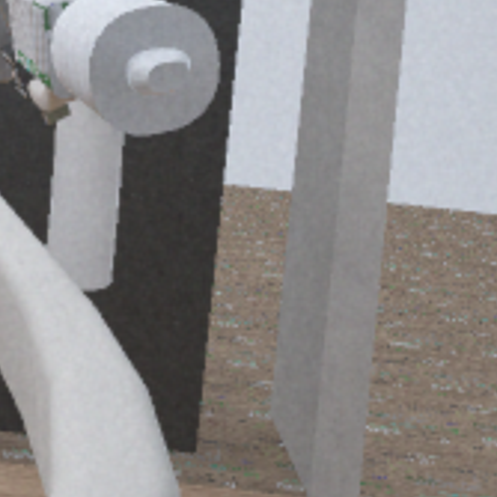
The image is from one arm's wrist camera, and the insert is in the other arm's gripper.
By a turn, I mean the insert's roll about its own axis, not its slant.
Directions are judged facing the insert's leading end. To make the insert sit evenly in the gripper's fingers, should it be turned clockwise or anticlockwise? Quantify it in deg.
Anticlockwise, 15.2°
